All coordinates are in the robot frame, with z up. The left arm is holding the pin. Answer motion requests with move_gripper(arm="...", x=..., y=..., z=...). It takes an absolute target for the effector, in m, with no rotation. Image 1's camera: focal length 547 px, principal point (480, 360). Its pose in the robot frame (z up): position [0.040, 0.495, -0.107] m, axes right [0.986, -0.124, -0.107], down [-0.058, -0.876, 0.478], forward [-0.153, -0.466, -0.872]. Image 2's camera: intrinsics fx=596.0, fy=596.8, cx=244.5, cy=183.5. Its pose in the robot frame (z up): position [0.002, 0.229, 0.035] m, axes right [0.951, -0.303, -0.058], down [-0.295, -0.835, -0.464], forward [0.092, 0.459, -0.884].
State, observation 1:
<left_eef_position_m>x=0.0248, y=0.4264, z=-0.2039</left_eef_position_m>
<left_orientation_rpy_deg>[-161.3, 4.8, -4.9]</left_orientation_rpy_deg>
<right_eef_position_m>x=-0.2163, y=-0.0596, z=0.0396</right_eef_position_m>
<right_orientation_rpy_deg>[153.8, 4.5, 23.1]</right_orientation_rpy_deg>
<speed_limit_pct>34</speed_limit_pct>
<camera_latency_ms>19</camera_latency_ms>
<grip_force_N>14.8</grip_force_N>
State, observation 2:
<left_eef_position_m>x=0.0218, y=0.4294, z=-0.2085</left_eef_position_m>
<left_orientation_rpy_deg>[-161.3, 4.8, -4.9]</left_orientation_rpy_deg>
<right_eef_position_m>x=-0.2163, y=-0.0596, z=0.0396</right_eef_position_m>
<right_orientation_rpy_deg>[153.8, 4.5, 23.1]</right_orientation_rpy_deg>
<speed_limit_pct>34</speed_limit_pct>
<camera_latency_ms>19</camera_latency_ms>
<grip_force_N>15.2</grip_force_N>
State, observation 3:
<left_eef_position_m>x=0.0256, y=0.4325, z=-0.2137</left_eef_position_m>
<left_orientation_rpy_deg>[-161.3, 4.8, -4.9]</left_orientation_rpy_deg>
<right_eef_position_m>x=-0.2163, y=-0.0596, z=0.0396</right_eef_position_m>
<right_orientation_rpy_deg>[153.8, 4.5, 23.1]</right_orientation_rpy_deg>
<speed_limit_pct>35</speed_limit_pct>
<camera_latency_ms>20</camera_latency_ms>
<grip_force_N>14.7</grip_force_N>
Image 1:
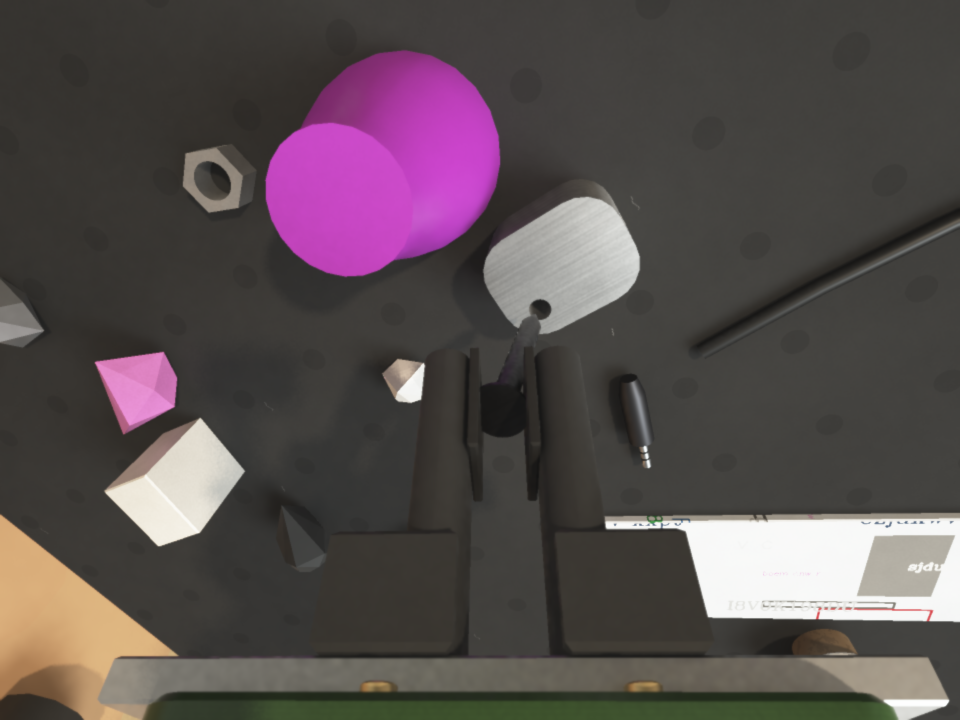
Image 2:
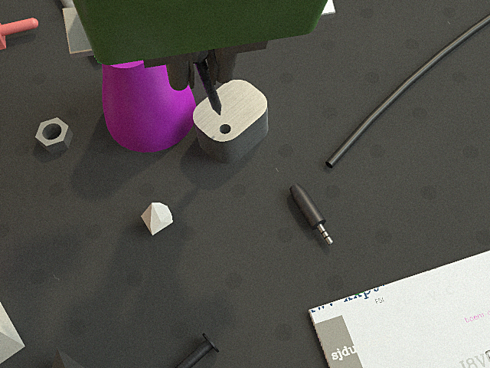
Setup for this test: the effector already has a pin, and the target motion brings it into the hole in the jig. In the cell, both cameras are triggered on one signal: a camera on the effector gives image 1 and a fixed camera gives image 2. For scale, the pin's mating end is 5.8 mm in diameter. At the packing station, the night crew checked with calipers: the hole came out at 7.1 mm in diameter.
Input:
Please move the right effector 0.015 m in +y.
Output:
move_gripper(arm="right", x=-0.2163, y=-0.0446, z=0.0396)

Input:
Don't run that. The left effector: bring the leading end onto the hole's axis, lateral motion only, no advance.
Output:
move_gripper(arm="left", x=0.0268, y=0.4294, z=-0.2137)

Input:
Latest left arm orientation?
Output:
[-161.3, 4.8, -4.9]
